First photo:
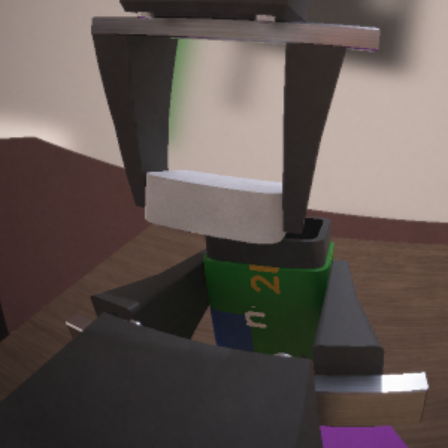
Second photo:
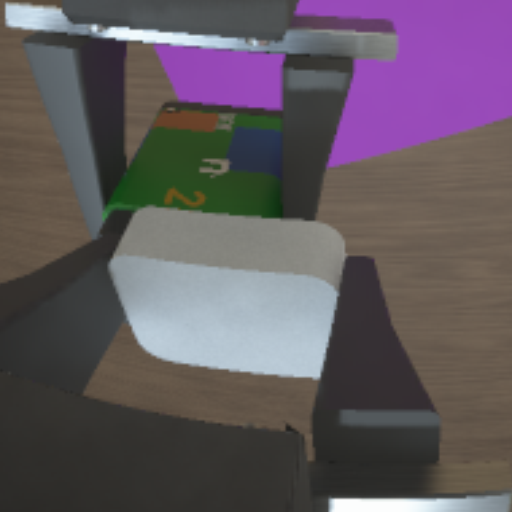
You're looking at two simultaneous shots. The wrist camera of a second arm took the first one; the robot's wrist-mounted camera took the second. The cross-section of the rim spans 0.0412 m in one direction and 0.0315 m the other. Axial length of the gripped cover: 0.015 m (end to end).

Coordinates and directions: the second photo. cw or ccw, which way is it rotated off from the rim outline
ccw

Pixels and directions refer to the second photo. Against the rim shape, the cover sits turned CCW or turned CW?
CCW
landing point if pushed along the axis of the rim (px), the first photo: [221, 230]
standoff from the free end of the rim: 2.5 mm

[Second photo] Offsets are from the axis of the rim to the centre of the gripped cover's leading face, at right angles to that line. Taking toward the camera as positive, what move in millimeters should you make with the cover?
-14.7 mm

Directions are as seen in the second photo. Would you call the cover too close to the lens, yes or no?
Yes

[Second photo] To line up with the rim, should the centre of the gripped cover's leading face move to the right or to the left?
left

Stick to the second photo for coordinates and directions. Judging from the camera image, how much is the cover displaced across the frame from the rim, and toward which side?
11.1 mm toward the right
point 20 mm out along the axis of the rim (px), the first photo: [269, 171]

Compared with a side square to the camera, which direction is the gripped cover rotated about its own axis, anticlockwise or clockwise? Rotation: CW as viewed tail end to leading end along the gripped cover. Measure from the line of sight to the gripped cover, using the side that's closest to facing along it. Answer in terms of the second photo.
anticlockwise
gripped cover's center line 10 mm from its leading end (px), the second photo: [233, 307]

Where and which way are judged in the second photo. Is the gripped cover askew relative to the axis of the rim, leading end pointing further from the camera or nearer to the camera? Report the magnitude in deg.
nearer, 5 degrees

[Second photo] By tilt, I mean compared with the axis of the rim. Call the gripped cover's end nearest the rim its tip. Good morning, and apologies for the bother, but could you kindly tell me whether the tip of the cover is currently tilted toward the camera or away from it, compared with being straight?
Toward
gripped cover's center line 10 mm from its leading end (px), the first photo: [222, 194]
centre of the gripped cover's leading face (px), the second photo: [242, 272]
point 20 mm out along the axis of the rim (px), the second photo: [167, 357]
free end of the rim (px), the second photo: [185, 293]
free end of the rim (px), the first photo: [270, 225]
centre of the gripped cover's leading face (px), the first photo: [221, 223]

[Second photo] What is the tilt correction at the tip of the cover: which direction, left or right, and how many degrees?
Left, 3°

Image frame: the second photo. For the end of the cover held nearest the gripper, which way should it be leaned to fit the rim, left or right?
right
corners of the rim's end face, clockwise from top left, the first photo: [200, 231], [233, 212], [331, 217], [323, 242]
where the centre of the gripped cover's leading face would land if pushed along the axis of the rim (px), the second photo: [243, 265]
